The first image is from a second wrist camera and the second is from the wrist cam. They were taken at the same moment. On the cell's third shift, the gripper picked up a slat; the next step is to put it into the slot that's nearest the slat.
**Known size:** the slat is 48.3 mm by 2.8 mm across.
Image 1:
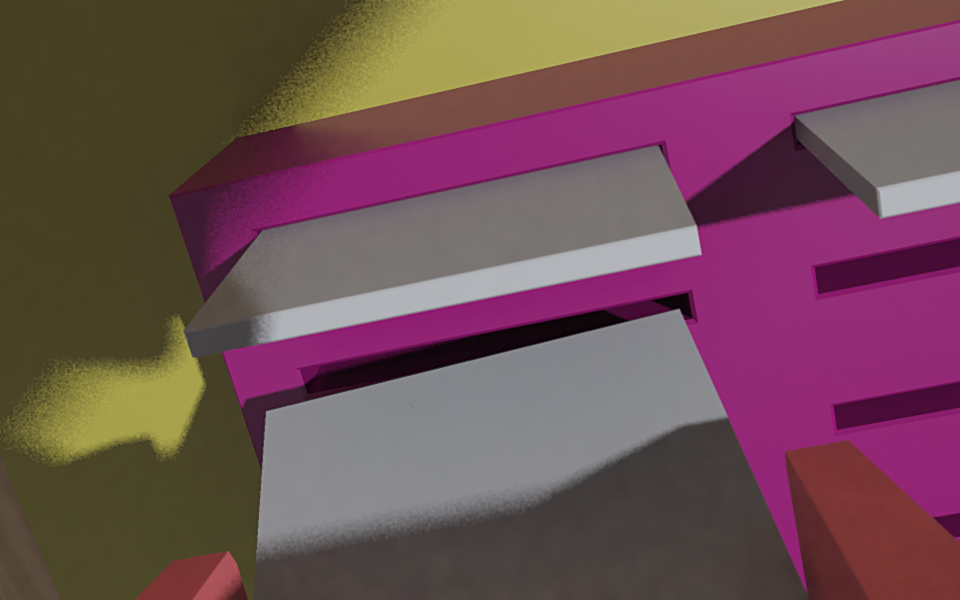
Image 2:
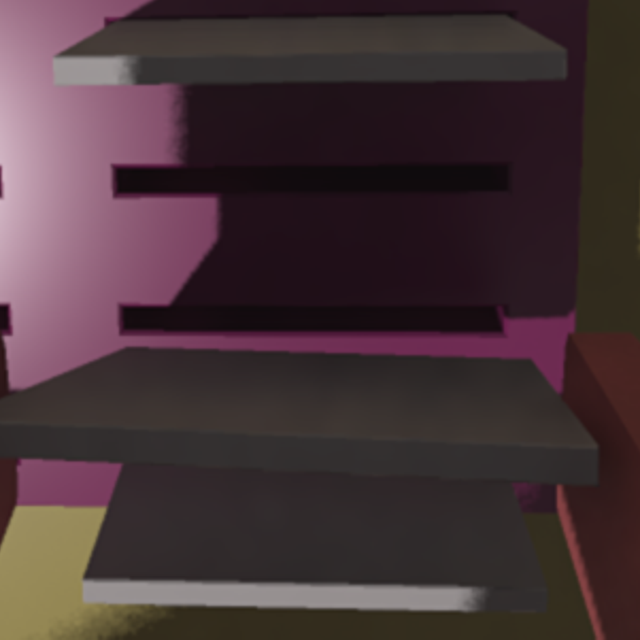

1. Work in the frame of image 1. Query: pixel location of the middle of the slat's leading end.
[473, 368]
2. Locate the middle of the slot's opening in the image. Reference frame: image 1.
[492, 346]
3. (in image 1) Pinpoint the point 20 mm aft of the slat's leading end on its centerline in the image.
[495, 493]
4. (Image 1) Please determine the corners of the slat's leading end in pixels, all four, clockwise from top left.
[266, 410], [678, 308], [681, 327], [274, 428]
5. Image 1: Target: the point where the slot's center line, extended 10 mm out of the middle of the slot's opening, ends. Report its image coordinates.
[489, 380]
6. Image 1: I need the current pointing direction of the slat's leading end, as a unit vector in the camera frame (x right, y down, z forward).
[-0.11, -0.57, 0.81]
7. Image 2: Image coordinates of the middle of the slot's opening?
[311, 320]
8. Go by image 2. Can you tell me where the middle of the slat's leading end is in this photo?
[323, 364]
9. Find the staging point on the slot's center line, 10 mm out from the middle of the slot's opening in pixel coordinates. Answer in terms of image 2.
[310, 351]
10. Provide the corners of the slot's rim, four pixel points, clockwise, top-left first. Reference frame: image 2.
[121, 307], [505, 308], [504, 333], [122, 332]
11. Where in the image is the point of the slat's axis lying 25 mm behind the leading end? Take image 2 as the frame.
[299, 396]
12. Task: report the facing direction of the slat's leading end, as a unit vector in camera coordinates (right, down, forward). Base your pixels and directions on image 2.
[0.16, 0.08, 0.98]
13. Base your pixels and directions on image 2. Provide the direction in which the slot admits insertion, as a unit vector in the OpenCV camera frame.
[0.07, -0.20, 0.98]
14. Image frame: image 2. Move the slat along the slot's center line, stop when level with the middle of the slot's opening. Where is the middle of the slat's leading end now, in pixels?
[322, 333]
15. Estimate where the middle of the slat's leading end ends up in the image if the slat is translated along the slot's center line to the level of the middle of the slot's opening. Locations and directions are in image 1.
[477, 336]
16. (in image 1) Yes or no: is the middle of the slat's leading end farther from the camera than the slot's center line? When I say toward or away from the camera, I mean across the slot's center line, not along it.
no
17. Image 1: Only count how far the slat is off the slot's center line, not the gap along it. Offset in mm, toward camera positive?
1.1 mm
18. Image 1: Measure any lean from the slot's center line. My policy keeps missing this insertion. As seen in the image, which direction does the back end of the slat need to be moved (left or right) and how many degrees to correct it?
Left, 10.4 degrees
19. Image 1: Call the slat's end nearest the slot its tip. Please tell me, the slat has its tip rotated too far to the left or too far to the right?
Too far to the left.
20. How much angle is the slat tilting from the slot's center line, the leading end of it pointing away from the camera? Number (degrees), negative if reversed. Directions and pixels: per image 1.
-13.6
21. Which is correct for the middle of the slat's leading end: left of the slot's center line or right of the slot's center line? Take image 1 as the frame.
left
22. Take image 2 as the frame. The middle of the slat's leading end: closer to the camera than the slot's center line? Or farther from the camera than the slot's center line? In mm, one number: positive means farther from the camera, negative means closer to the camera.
+1.7
